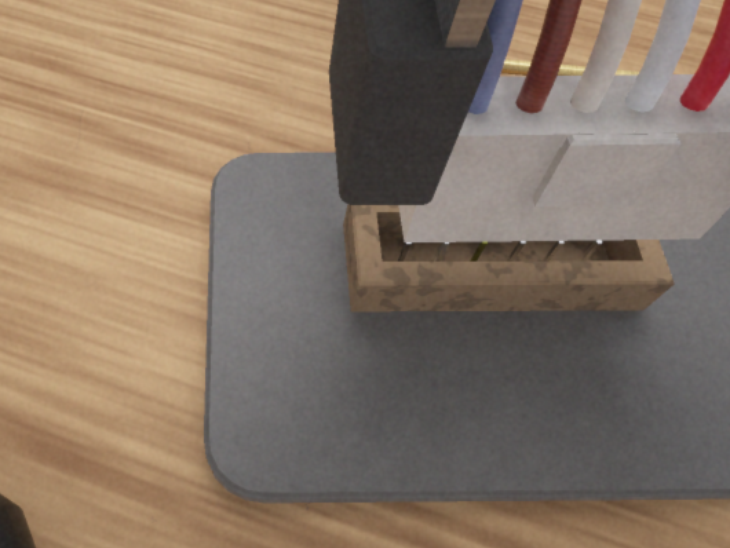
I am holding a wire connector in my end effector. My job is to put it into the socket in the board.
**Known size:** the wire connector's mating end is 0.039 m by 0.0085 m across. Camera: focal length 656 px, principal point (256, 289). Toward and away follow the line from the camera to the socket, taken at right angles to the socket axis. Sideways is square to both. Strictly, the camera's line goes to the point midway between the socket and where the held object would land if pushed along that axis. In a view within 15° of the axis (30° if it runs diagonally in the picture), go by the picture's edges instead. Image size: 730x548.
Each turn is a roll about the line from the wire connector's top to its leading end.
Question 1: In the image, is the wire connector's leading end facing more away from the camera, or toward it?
Away
